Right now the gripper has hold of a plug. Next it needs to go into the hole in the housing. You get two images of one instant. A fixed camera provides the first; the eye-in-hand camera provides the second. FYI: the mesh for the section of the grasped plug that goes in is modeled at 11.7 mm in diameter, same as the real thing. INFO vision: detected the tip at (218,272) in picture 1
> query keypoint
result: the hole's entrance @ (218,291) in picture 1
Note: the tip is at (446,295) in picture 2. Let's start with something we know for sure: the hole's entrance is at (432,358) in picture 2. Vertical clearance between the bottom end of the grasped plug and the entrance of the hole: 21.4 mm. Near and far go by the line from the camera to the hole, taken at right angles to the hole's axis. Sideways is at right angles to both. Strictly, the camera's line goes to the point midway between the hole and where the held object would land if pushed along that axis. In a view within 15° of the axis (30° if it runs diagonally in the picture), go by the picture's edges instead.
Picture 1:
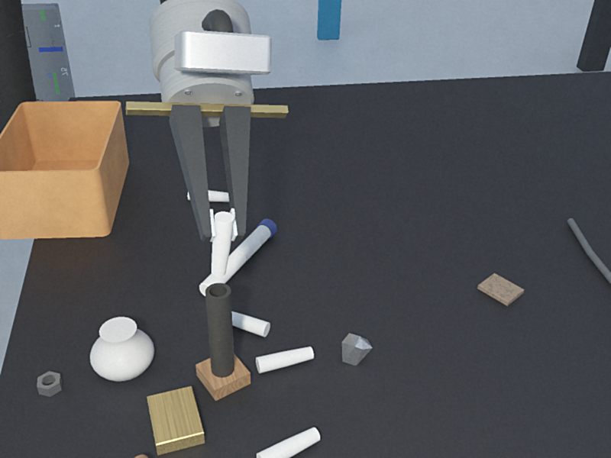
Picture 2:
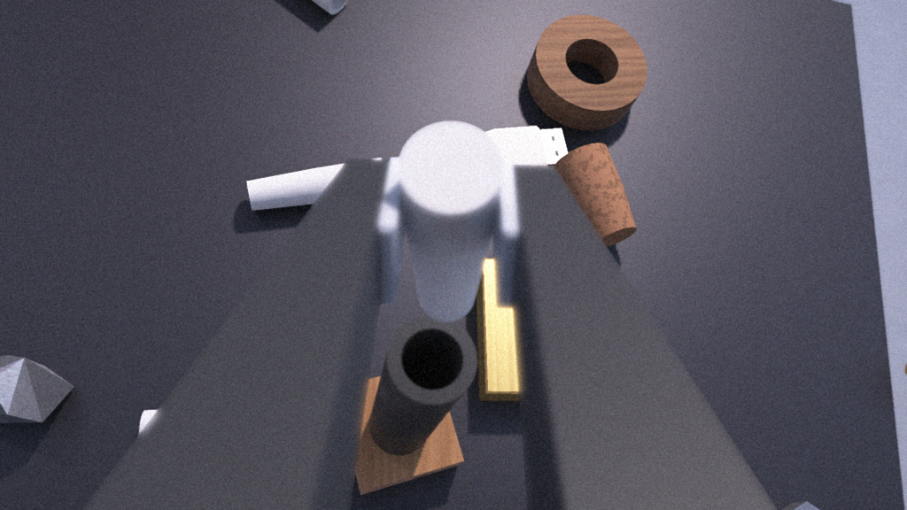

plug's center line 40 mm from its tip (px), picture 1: (223,223)
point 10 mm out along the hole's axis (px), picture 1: (217,279)
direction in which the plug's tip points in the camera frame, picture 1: [-0.15, 0.83, 0.54]
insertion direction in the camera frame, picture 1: [-0.03, 0.82, 0.57]
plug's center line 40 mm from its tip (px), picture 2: (450,185)
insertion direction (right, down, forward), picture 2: [-0.15, 0.37, 0.92]
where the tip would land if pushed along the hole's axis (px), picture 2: (431,329)
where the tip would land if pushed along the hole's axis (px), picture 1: (220,296)
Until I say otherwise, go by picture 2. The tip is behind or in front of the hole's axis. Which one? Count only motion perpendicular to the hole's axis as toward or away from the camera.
behind
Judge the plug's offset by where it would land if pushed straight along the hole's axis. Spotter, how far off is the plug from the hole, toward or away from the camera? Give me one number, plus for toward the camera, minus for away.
-5.3 mm
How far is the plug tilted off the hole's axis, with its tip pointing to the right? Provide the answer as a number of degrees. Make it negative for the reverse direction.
7
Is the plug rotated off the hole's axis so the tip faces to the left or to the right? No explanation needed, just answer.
right
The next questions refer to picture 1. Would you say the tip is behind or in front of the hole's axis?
in front
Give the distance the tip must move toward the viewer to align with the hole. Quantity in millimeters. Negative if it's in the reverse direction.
-5.8
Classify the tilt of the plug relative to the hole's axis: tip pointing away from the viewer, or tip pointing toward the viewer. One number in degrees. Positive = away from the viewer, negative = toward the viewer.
0
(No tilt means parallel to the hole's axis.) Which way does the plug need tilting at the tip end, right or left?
Right
